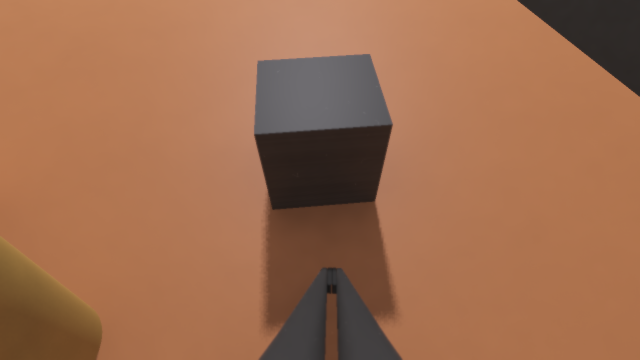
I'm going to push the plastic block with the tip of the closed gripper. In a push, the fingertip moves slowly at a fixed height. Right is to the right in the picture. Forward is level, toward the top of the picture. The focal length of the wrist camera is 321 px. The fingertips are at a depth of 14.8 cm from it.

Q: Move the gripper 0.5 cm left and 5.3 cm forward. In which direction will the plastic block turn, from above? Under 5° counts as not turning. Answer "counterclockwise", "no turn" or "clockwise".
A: no turn

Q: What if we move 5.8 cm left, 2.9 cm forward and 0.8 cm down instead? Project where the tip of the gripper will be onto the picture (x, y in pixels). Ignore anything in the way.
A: [222, 225]

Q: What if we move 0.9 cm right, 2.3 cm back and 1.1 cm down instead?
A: [351, 330]

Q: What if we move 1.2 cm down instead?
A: [331, 280]
